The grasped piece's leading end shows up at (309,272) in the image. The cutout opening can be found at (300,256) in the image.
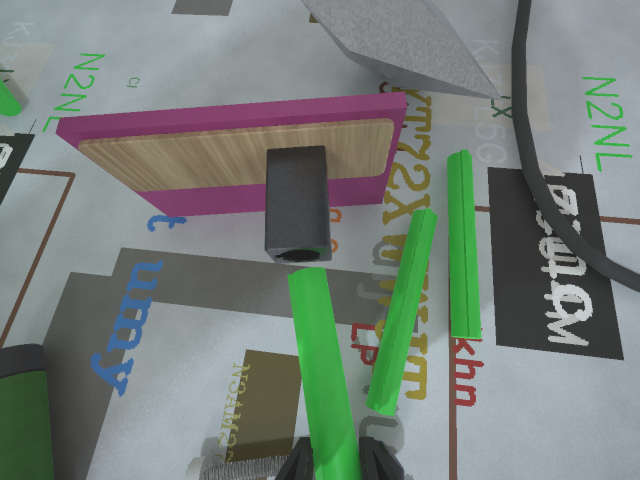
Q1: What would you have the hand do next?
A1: Swing the grasped piece's tail end 8° left, pivoting on its tip. Move the grasped piece 3 mm left and 9 mm toward the camera. Then slide it straight in.

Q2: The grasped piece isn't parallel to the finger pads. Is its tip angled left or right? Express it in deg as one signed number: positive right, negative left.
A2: -10
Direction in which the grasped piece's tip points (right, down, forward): [-0.18, -0.93, 0.32]
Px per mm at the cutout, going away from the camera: 0.9
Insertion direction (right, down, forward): [-0.05, -0.95, 0.32]
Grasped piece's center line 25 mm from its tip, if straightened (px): (311,352)
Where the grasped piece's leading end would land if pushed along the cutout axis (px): (308,263)
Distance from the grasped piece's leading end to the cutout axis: 10 mm
